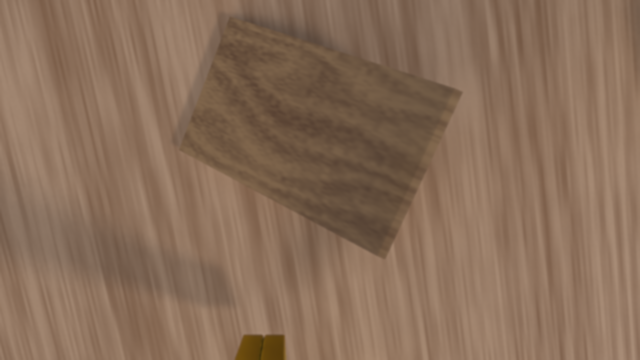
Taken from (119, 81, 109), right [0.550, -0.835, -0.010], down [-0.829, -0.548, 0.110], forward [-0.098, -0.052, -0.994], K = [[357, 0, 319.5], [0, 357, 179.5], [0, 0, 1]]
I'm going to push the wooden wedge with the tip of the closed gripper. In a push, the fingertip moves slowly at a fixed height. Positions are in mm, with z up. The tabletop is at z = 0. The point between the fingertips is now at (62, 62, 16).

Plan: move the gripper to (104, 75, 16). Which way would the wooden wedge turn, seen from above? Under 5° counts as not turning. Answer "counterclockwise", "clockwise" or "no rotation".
no rotation

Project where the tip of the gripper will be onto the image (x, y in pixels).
(311, 197)

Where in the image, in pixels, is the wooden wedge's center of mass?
(329, 138)

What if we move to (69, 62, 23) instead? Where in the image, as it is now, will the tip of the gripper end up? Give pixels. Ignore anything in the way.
(276, 341)

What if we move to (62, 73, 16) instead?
(232, 329)

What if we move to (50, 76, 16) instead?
(201, 356)
